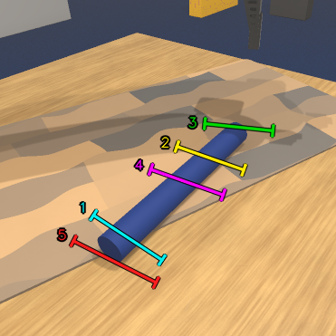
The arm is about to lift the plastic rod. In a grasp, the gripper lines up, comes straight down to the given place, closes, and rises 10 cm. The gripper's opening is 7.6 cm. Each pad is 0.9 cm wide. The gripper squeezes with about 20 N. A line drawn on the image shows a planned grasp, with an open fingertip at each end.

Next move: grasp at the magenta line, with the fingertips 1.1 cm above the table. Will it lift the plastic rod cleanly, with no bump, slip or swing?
Yes
